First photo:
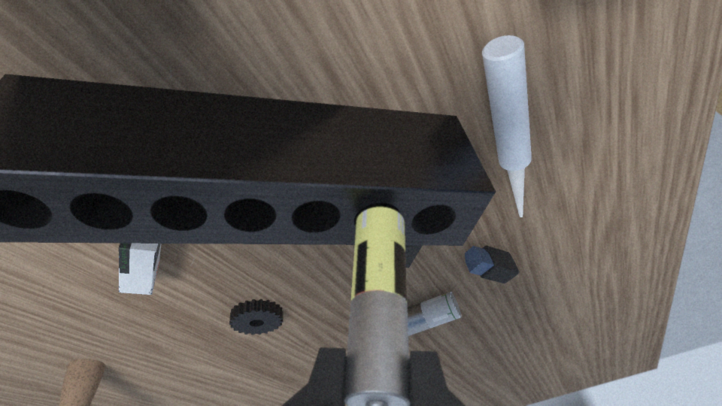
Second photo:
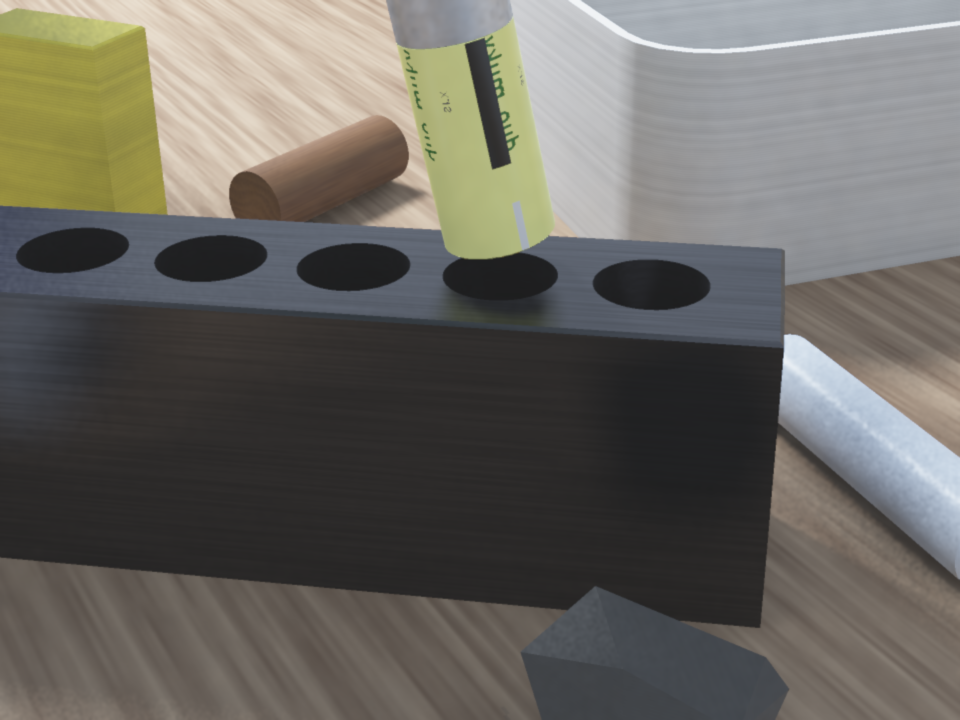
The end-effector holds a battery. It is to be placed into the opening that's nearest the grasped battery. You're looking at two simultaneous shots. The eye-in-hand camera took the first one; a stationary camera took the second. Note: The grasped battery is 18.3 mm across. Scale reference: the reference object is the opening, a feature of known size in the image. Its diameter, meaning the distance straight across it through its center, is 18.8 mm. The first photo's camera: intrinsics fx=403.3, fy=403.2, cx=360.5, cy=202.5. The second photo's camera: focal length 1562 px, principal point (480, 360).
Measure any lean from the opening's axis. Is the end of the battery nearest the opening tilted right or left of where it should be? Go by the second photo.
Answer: right
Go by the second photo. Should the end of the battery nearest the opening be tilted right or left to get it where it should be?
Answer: left
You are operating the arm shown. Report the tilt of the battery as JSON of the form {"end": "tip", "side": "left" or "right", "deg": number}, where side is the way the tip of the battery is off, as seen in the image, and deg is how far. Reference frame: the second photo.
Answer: {"end": "tip", "side": "right", "deg": 11}
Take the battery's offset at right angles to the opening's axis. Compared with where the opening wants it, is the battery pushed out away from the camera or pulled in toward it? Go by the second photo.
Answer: Pushed out
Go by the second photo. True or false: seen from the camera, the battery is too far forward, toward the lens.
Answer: False
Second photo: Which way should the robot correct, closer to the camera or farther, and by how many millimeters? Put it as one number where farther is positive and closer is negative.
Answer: -4.0 mm
